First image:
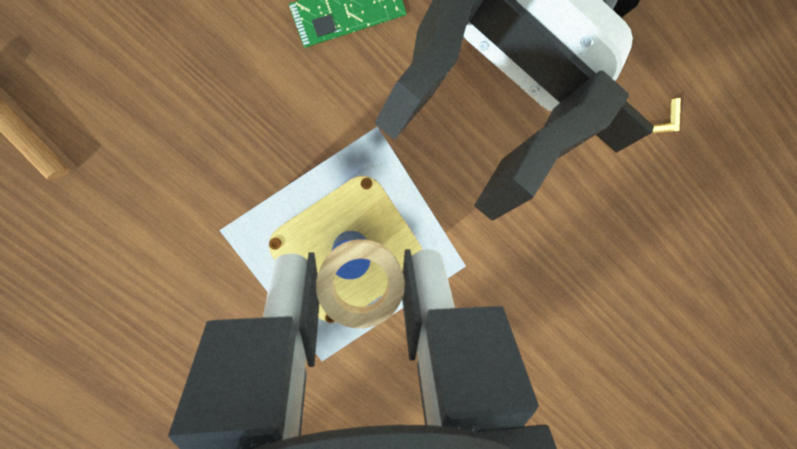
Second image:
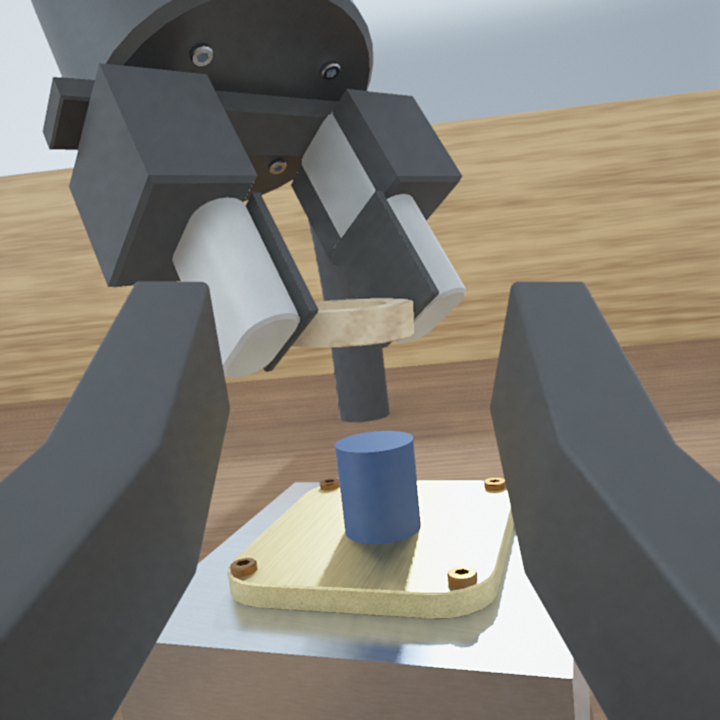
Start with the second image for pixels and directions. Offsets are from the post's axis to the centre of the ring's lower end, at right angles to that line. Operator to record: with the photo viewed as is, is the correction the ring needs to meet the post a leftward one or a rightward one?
Rightward
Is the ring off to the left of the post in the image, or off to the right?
It's off to the left.
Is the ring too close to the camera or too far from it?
Too close
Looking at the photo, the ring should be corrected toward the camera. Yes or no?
No
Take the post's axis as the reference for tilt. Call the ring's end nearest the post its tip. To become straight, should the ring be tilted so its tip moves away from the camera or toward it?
It should be tilted so its tip moves toward the camera.
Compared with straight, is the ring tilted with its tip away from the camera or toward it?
It's tilted with its tip away from the camera.
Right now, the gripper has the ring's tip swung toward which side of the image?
Left
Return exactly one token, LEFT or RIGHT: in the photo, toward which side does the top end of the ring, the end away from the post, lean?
RIGHT
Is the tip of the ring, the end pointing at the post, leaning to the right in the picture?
No
